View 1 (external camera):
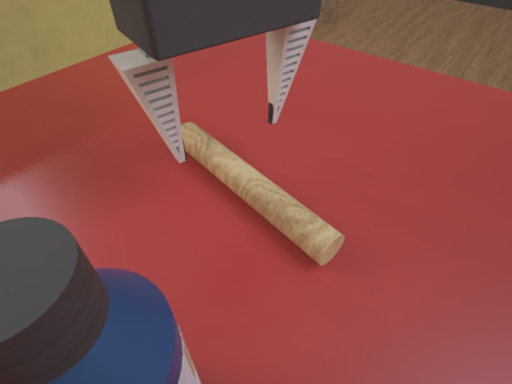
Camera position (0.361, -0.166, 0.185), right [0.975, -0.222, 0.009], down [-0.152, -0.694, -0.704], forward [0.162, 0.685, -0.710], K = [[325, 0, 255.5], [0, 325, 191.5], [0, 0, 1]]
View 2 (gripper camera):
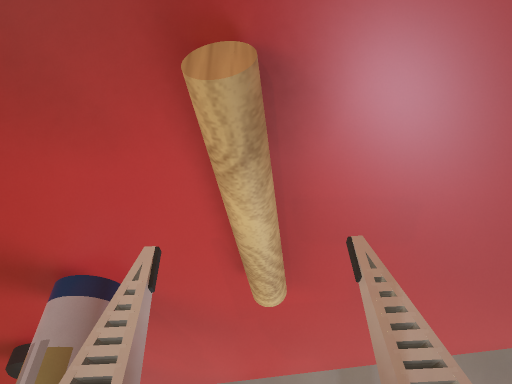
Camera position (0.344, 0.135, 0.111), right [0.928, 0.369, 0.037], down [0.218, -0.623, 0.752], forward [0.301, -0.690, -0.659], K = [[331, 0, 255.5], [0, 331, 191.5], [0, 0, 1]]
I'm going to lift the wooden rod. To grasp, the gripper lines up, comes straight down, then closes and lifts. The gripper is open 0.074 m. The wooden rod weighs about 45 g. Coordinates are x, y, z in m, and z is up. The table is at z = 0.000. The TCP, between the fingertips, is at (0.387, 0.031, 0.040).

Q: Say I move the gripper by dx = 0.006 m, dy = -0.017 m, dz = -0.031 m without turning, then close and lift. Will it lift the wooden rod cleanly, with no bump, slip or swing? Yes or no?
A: Yes

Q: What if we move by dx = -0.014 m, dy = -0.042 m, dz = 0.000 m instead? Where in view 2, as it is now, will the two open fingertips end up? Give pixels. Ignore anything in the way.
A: (114, 288) and (270, 280)

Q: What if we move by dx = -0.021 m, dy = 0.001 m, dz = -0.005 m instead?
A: (106, 227) and (297, 217)

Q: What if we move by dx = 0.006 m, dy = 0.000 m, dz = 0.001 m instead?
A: (175, 253) and (360, 243)
